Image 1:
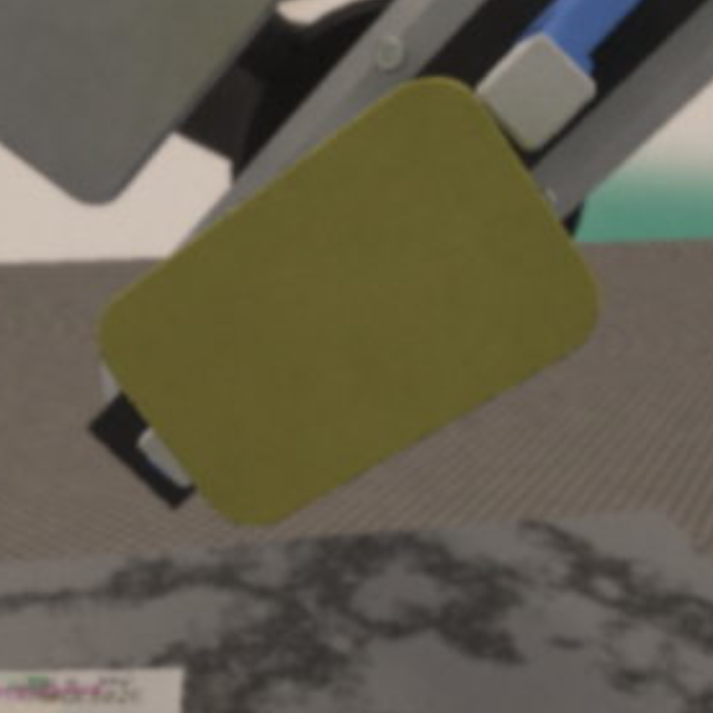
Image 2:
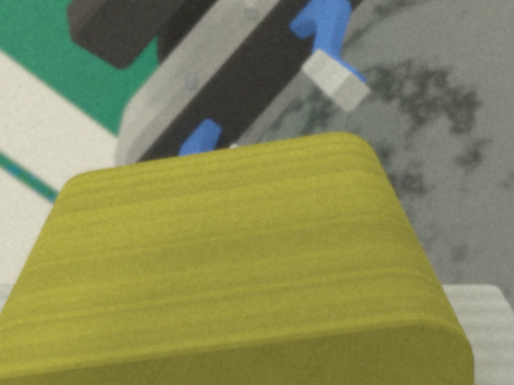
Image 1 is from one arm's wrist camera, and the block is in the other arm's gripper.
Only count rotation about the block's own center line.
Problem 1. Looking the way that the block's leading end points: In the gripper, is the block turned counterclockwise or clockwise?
Counterclockwise

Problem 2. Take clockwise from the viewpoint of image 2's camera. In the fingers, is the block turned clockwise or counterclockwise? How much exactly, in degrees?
11 deg counterclockwise

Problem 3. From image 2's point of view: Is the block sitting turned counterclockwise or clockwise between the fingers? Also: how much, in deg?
11 deg counterclockwise
